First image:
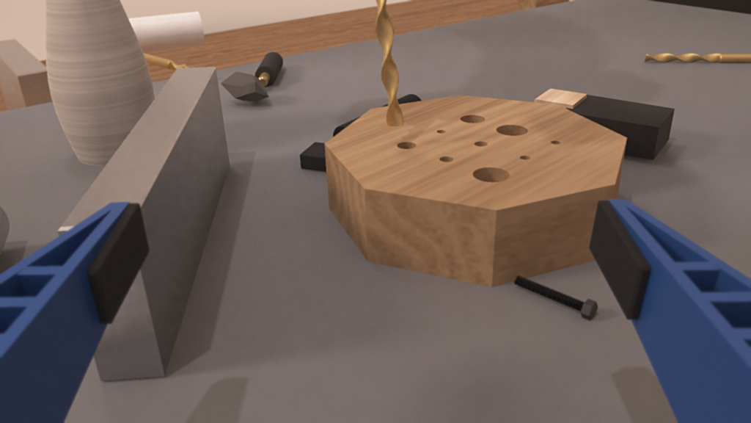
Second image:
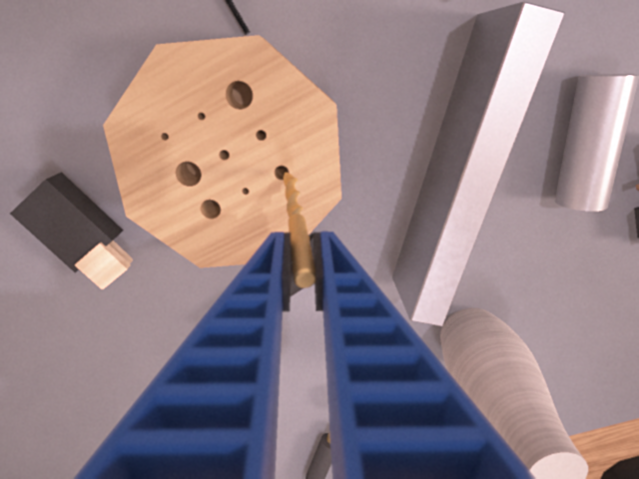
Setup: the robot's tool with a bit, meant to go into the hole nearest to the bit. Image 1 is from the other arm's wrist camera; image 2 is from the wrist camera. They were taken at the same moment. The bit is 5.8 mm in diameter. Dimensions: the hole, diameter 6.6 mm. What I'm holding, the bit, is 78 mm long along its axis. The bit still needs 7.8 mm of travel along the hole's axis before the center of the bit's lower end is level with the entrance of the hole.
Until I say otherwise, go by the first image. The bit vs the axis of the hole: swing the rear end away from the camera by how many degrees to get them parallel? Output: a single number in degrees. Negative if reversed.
-4
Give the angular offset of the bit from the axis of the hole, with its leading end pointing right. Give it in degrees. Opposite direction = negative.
5
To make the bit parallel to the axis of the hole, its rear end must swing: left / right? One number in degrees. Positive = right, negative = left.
5
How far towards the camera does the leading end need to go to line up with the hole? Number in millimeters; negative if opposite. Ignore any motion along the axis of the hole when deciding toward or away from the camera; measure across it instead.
-1.2
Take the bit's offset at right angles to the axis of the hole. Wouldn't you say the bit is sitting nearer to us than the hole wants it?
Yes
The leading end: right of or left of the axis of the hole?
left
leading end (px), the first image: [395, 125]
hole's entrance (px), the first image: [406, 145]
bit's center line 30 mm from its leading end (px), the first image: [385, 33]
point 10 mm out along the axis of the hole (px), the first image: [406, 117]
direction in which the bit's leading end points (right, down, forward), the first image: [0.12, 0.91, 0.39]
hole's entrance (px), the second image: [281, 172]
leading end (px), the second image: [290, 177]
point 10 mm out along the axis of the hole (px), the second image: [280, 178]
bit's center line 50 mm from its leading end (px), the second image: [298, 231]
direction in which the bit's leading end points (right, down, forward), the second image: [-0.08, -0.45, 0.89]
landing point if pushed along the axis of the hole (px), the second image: [290, 172]
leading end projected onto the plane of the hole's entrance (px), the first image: [395, 146]
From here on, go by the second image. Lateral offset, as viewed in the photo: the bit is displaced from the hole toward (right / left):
Right
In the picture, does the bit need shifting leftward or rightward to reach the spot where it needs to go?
It needs shifting leftward.
